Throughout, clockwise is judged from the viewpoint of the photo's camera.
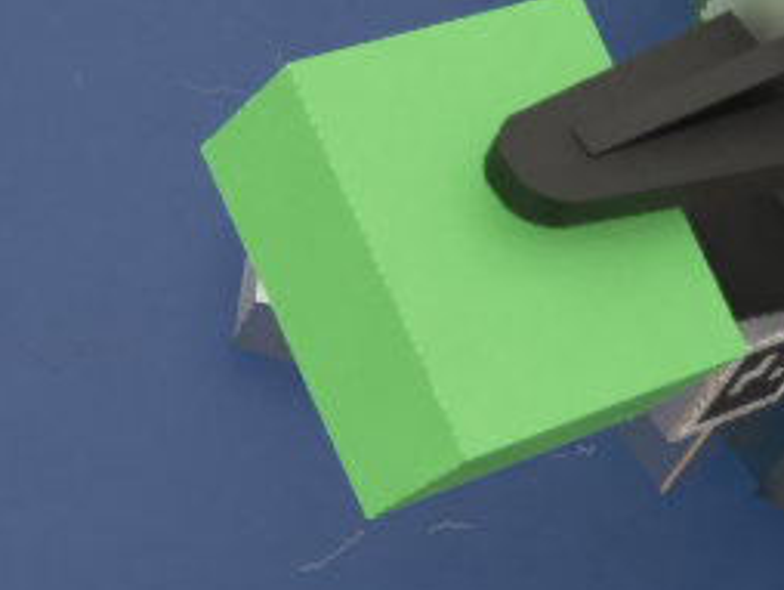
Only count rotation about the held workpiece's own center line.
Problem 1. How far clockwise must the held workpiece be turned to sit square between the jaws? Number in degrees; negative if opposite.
-18
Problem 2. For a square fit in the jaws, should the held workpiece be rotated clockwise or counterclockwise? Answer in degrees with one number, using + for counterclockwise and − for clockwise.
18
